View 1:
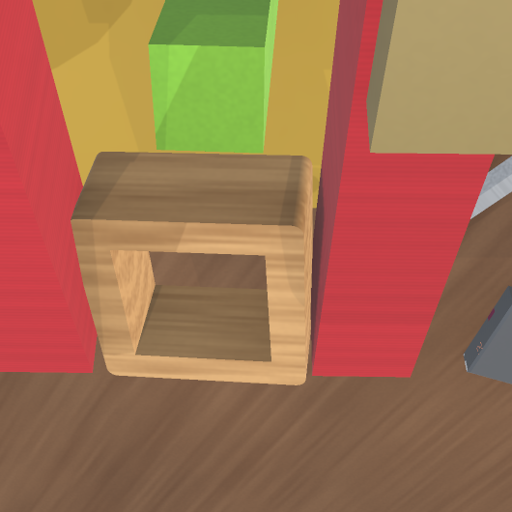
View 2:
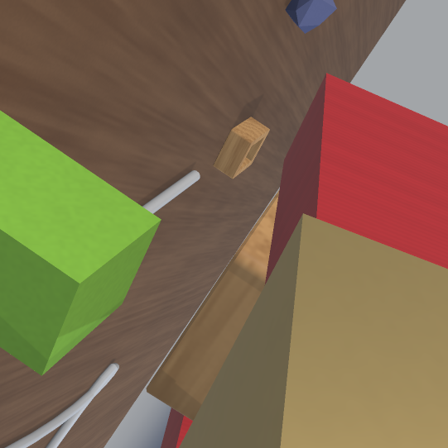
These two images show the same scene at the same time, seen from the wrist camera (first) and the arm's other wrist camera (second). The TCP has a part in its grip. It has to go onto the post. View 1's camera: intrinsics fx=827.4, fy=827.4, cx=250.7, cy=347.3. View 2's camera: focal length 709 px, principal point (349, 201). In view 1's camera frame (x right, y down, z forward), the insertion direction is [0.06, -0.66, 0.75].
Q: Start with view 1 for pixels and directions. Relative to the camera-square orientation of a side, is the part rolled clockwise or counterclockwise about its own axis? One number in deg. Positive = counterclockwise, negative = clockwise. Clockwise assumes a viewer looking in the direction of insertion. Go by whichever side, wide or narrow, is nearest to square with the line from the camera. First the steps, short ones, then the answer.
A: Across its leading end, its midline runs from (114, 234) to (312, 241)
Square to the camera, that would run from (112, 213) to (309, 261)
So it's rolled about 16° counterclockwise
=> 16
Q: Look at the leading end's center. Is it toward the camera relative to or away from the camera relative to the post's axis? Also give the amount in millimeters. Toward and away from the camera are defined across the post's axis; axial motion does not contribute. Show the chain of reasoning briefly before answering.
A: View 1: leading end at (211, 237), post at (208, 101)
View 2: leading end at (231, 261), post at (103, 295)
Let g be the gap along the axis, d the offset away from view 1's camera, and s the offset to the right in view 1
s ≈ 3.5 mm
In view 1 it looks 15.4 mm out along the axis: 0.44 g + 0.9 d - 0.04 s = 15.4
In view 2 it looks 9.0 mm out along the axis: 0.97 g + 0.19 d - 0.14 s = 9.0
Solving: g = 7.1 mm, d = 13.8 mm
=> away, 13.8 mm
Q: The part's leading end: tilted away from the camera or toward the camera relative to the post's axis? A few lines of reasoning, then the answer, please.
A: If it were straight, the part would be seen about 35° from end-on
It's seen about 41° from end-on
Its tail end leans 41 - 35 = 6° away from the camera, so its leading end points toward the camera
=> toward
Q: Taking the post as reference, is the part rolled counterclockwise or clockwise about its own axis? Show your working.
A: Across its leading end, its midline runs from (114, 234) to (312, 241)
Matched to the post, that would run from (113, 230) to (312, 245)
So it's rolled about 3° counterclockwise
=> counterclockwise
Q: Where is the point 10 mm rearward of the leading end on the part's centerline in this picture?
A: (198, 294)
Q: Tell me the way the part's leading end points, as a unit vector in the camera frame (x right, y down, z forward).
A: [0.12, -0.73, 0.67]
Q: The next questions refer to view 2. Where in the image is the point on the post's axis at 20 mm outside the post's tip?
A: (272, 411)
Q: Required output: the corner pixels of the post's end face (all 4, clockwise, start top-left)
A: (79, 283), (161, 219), (122, 303), (41, 375)
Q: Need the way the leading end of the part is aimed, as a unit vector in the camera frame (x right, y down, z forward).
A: [-0.83, -0.56, -0.08]
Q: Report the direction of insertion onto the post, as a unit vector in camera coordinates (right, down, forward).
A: [-0.83, -0.56, 0.04]
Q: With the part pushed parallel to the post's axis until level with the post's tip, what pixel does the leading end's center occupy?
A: (180, 227)
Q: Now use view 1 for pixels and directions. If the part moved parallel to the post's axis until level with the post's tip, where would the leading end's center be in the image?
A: (217, 206)
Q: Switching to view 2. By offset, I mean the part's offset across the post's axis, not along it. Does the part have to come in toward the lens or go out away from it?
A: in
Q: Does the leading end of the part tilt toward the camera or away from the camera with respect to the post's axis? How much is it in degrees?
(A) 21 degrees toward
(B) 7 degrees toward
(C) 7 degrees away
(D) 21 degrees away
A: B
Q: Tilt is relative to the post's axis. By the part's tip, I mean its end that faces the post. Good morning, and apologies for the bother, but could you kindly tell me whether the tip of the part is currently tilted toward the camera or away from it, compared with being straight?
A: Toward
